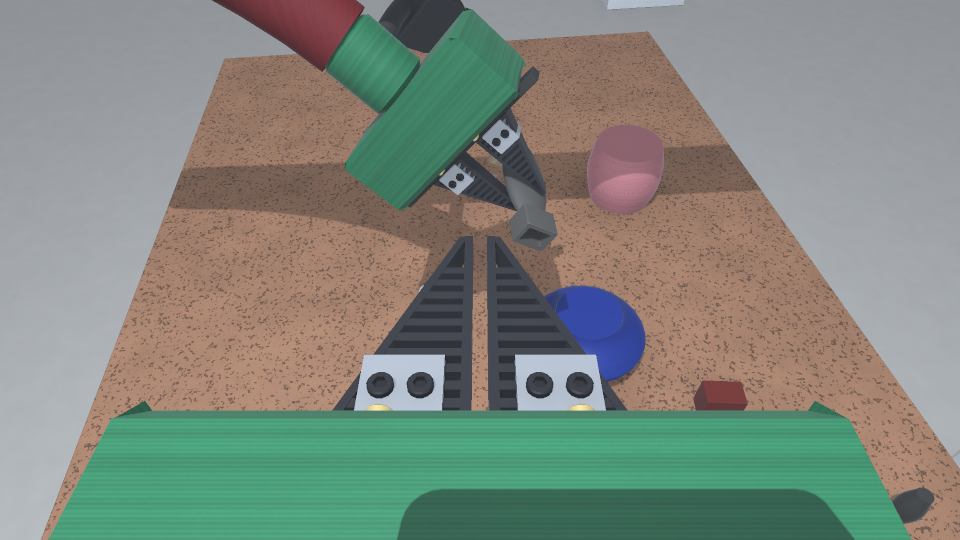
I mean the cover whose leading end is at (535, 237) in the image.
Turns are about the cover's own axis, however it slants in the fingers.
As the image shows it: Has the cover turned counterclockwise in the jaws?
yes
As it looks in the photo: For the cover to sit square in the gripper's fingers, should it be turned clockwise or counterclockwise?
clockwise
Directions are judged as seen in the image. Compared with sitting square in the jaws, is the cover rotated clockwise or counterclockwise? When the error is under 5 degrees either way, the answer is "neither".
counterclockwise
